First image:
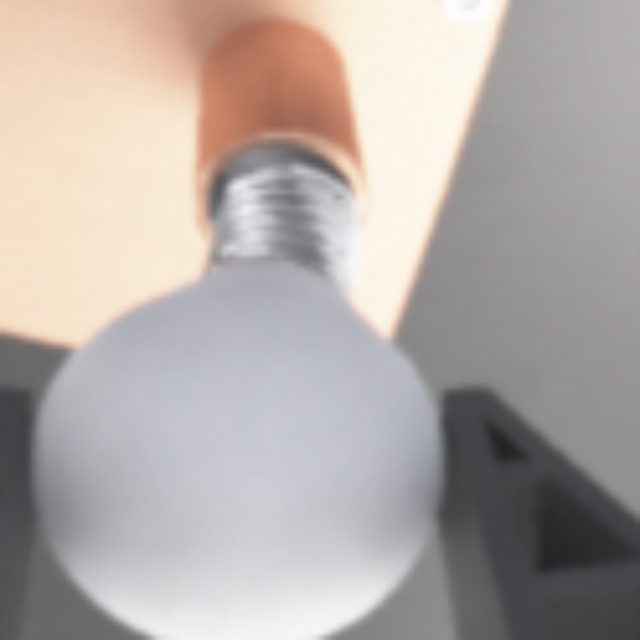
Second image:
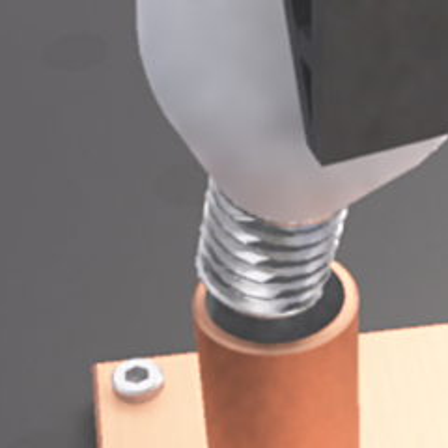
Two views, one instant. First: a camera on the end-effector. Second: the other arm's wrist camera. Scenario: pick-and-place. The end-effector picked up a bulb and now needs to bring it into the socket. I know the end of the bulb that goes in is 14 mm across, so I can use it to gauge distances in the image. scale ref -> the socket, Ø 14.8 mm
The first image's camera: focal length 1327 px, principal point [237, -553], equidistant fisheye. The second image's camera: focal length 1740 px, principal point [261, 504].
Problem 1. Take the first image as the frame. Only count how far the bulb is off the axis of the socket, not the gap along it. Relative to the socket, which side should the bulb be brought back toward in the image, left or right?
Left
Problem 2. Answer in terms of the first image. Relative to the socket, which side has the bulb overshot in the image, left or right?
Right
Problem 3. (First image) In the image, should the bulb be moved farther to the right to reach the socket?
No
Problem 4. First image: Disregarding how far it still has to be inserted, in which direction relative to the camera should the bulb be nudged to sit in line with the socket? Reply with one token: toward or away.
away
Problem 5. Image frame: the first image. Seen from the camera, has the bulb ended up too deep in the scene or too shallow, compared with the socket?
Too shallow
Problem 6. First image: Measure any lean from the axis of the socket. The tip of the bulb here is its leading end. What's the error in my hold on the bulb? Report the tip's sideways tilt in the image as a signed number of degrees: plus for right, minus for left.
9.8°
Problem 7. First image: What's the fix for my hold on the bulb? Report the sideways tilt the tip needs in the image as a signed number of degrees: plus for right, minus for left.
-9.8°
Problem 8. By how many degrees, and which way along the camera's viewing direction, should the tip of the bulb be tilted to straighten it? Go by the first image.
8.2° away from the camera
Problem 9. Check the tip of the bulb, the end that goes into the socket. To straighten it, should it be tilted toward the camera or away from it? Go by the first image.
Away from it
